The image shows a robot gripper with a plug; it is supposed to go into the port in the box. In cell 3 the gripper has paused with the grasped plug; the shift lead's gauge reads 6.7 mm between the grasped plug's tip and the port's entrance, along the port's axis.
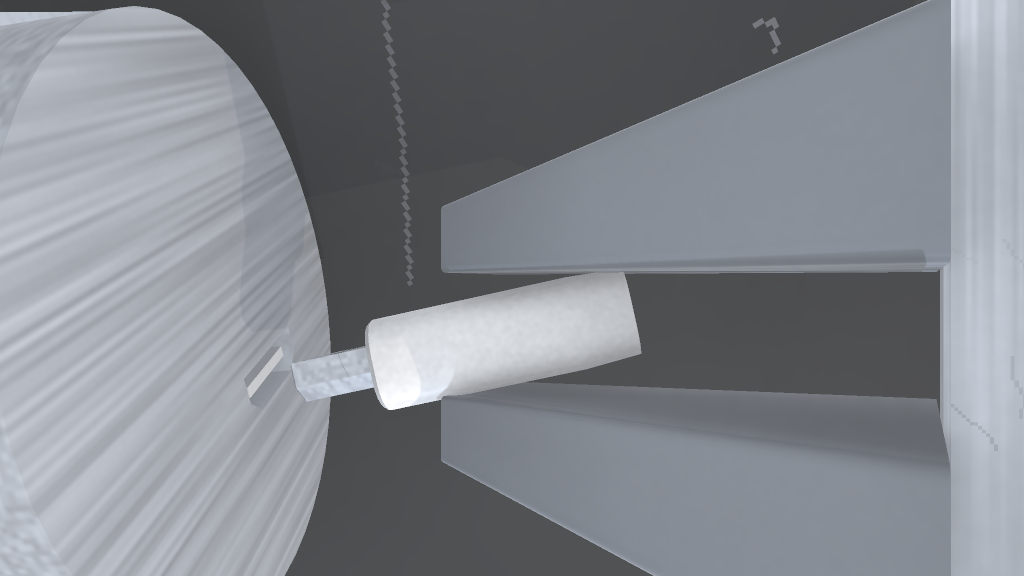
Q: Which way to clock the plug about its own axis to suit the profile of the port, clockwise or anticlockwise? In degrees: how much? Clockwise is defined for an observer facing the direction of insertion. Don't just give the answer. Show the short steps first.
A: Across its tip, its midline runs from (312, 358) to (320, 395)
Matched to the port, that would run from (309, 360) to (322, 393)
So it's rolled about 21° clockwise
Answer: 21 degrees anticlockwise
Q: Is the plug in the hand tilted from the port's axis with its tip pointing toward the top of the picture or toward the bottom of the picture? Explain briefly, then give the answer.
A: Tip at (316, 376)
30 mm back along its center line: (566, 323)
If it were straight, that would be at (570, 351)
The difference has a component of 28.8 px toward the top of the picture
At about 8.81 px/mm, that's 28.8 / 8.81 = 3.3 mm
Its tail end leans asin(3.3 / 30) = 6° that way, so its tip points toward the bottom of the picture
Answer: down
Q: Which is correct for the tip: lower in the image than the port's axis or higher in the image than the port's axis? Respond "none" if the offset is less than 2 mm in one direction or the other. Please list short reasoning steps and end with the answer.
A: Tip at (316, 376), port at (272, 369)
Gap along the axis ≈ 6.7 mm
Pushed straight in, it lands at (261, 382)
Its miss has a component of 11.3 px toward the bottom of the picture
Scale that way ≈ 8.32 px/mm
Offset = 11.3 / 8.32 = 1.4 mm
Answer: none
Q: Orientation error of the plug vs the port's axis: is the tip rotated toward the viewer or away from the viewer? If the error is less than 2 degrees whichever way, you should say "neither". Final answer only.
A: neither
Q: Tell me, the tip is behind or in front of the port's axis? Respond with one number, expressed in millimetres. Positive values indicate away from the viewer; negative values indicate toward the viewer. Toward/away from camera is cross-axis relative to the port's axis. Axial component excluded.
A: -3.4
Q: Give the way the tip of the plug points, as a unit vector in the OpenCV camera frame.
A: [-0.97, 0.21, 0.08]
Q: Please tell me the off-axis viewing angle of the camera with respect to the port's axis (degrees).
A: 66
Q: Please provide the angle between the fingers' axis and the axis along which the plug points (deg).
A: 27
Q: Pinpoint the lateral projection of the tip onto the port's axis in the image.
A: (325, 364)
